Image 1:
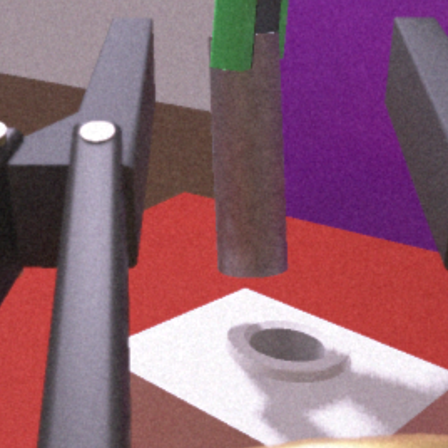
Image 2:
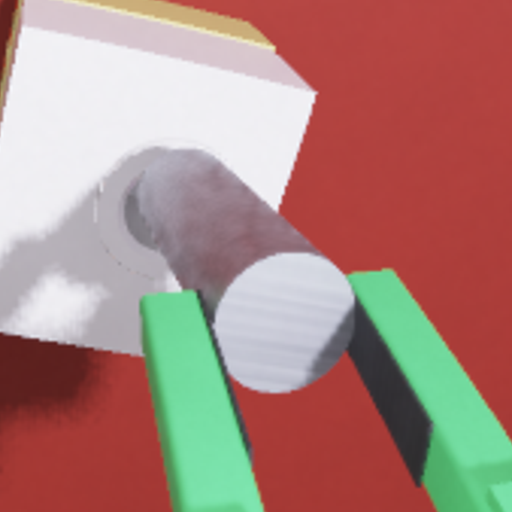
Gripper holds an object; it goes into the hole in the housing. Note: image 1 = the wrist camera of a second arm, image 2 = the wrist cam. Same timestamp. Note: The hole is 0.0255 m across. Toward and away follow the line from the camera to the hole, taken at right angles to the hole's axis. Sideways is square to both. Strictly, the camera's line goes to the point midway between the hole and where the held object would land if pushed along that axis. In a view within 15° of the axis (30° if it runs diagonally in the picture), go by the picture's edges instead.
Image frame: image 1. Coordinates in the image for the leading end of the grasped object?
(252, 267)

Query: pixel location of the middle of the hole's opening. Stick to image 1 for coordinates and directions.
(287, 339)

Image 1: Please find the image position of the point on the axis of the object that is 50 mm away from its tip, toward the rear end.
(246, 120)

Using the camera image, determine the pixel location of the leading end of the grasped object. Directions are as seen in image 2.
(185, 195)

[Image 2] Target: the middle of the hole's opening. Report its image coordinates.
(171, 213)

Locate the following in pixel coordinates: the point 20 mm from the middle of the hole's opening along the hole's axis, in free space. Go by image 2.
(182, 247)

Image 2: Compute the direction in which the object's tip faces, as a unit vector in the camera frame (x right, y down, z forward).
[-0.05, -0.31, 0.95]

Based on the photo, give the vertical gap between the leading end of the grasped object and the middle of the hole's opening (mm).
22 mm

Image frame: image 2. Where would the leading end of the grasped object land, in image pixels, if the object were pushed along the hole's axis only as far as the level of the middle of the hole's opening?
(172, 162)

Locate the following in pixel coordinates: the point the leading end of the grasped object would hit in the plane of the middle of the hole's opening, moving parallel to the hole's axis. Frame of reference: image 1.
(247, 327)

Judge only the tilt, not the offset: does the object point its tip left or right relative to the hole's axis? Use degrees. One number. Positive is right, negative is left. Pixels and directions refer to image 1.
8

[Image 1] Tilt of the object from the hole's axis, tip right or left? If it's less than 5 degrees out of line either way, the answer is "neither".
right

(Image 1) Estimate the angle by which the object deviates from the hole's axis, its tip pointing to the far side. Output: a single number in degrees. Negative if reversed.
-5

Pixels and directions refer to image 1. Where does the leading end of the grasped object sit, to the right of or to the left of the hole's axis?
left

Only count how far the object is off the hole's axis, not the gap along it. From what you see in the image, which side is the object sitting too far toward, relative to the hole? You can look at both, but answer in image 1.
The left

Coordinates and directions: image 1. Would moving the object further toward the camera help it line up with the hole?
Yes

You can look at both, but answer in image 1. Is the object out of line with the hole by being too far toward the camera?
No

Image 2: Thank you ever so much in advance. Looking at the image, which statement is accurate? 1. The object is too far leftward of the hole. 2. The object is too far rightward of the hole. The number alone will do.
2

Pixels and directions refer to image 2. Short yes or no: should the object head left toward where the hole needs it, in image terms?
Yes
